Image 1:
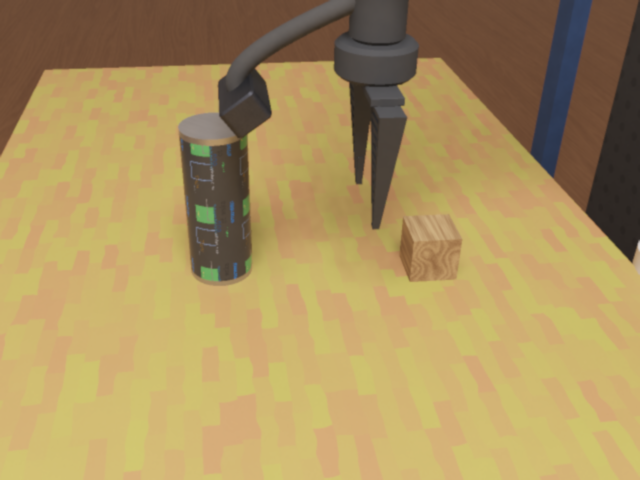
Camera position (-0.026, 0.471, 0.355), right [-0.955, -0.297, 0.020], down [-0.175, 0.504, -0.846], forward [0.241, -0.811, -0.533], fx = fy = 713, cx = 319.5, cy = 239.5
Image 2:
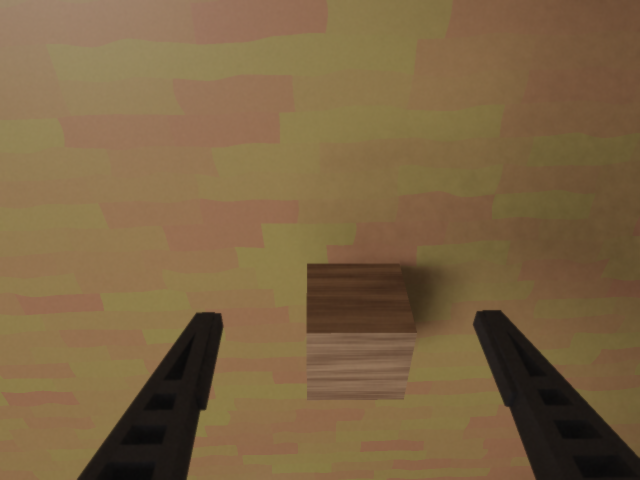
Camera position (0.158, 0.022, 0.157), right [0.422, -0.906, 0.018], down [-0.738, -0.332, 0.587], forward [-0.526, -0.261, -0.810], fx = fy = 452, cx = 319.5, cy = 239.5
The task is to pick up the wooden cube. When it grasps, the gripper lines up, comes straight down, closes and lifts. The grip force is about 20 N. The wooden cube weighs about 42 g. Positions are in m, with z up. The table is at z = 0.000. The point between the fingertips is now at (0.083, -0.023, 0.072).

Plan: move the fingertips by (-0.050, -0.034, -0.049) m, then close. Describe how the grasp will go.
It's held firmly, and lifts cleanly.
